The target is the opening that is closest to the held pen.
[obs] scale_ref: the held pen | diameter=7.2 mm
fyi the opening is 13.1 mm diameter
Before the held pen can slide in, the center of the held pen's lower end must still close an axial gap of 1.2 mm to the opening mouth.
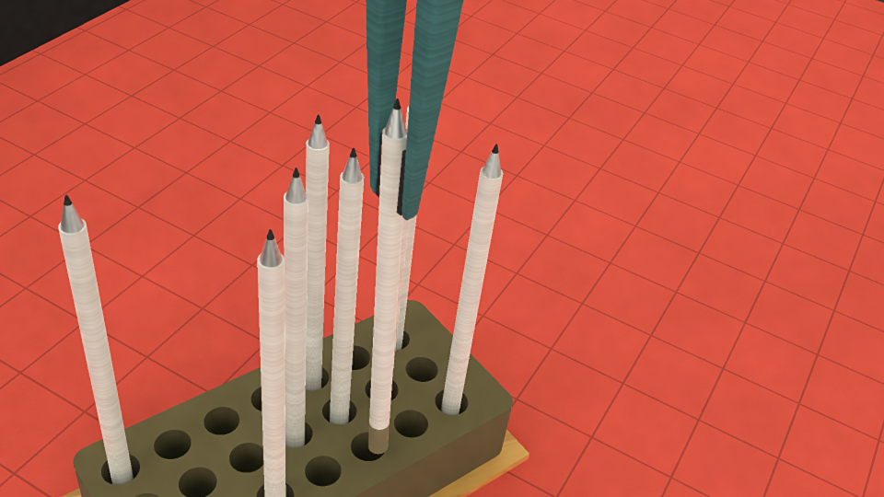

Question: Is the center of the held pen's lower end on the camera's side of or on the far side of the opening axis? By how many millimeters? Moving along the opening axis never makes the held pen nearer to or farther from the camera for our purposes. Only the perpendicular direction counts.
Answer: 1.1 mm to the camera's side
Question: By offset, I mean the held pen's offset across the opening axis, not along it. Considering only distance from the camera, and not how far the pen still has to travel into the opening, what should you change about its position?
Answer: Move it farther from the camera
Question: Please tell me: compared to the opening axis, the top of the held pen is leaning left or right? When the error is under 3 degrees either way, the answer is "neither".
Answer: neither
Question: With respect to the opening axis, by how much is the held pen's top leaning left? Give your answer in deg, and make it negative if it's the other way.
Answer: 2
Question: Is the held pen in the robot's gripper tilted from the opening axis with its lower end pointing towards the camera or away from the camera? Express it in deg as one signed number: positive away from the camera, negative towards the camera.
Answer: -1
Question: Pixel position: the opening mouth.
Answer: (368, 446)
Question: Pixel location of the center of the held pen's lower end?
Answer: (377, 447)
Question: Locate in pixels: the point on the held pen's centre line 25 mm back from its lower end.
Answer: (380, 403)
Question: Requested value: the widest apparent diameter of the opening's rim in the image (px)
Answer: 35
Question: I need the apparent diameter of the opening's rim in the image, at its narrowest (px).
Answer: 29
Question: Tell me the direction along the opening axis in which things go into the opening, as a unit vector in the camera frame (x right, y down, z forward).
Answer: [-0.10, 0.74, 0.66]
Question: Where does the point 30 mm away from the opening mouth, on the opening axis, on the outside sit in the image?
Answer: (372, 394)
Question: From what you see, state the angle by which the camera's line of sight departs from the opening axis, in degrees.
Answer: 36
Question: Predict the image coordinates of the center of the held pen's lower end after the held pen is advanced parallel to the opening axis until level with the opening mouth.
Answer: (377, 449)
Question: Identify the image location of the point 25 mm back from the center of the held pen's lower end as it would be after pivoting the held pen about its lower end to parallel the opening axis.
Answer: (382, 404)
